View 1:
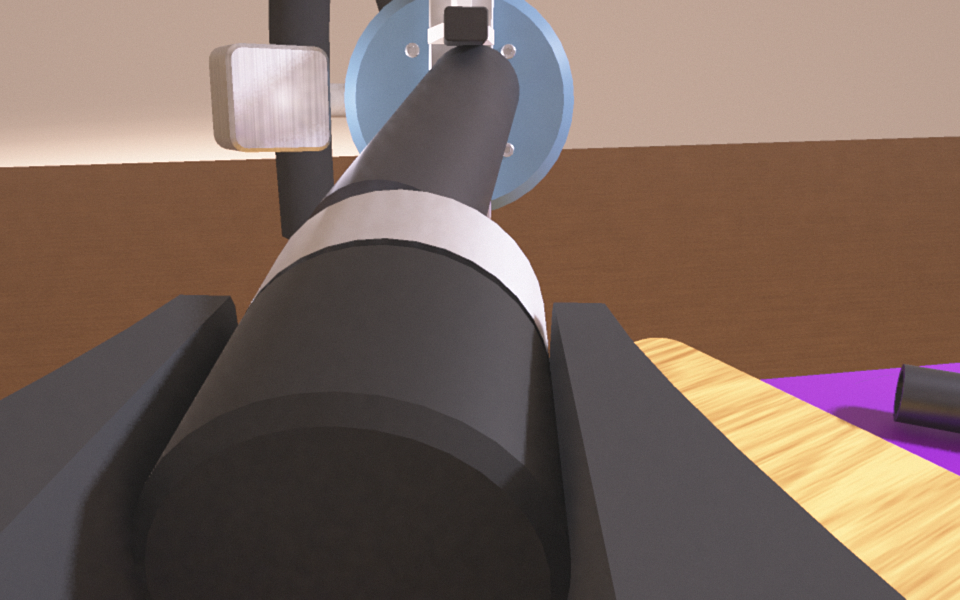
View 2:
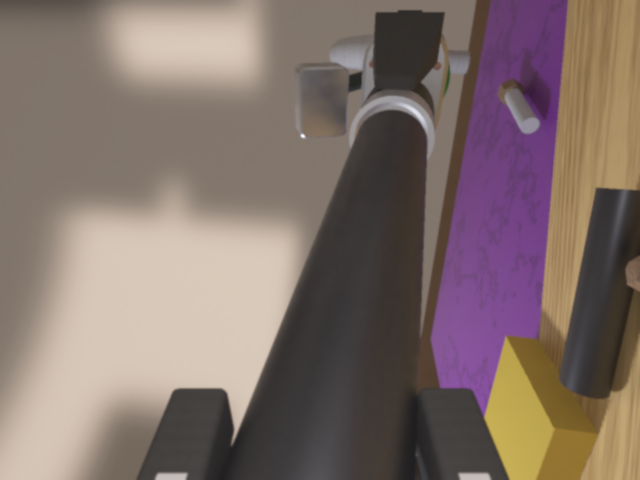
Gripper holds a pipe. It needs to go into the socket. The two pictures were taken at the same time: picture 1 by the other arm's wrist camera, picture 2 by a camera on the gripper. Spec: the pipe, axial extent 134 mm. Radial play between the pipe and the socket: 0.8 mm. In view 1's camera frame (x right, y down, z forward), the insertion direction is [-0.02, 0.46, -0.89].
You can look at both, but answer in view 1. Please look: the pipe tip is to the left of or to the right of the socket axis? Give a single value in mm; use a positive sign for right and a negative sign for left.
-5

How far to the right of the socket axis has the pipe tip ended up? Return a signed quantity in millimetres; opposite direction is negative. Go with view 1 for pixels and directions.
-5

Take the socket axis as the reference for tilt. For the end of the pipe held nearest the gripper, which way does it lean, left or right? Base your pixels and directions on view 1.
right

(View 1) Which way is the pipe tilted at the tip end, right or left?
Left

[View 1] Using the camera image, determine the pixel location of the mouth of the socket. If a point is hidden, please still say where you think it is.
(405, 321)

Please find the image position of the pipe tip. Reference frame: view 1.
(385, 261)

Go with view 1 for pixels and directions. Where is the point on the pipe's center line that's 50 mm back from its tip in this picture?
(431, 171)

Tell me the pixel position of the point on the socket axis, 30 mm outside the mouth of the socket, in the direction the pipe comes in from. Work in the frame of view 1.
(422, 239)

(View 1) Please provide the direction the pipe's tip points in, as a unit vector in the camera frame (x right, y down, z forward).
[-0.11, 0.45, -0.89]

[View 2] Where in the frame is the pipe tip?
(390, 145)

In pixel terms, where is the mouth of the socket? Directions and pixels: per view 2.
(390, 140)

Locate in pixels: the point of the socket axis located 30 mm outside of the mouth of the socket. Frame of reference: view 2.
(384, 164)

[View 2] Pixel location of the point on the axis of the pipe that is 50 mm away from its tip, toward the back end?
(375, 213)

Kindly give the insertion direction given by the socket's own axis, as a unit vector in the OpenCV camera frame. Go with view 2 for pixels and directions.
[0.24, -0.55, 0.80]

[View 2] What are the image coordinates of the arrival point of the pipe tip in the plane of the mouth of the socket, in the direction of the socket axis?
(395, 127)

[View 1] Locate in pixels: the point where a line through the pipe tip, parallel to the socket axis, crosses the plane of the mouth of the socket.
(365, 329)
